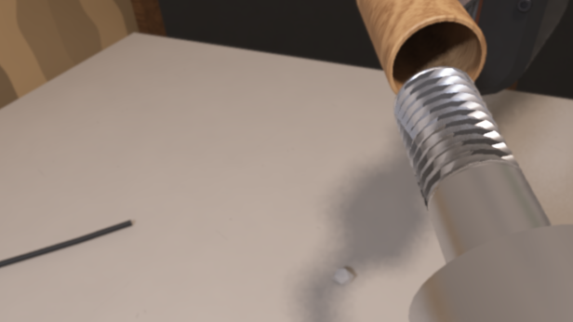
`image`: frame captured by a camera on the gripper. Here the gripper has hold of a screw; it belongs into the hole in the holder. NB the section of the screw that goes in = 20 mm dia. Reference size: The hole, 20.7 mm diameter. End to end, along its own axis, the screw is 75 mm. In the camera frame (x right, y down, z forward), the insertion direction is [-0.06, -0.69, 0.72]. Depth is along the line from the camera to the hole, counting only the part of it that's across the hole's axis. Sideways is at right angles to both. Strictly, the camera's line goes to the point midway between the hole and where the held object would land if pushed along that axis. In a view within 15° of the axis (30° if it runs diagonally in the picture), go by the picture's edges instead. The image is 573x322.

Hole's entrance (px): (436, 64)
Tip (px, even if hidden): (432, 99)
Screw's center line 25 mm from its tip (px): (463, 168)
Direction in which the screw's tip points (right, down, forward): [-0.06, -0.73, 0.68]
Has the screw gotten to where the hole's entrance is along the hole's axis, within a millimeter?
Yes
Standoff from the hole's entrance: 0.8 mm
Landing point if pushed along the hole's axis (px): (431, 97)
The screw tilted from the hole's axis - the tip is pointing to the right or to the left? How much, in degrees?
2° right
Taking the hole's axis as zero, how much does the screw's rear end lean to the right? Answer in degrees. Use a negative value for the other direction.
-2
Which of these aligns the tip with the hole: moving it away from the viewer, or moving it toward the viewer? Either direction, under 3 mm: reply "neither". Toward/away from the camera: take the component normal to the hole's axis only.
Toward
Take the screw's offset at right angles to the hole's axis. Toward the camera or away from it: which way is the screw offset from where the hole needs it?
Away
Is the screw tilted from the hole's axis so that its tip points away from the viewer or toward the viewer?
Toward
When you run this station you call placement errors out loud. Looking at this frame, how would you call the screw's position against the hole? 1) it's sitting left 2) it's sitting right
1
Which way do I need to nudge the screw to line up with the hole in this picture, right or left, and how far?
Right, 4.5 mm
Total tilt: 3°
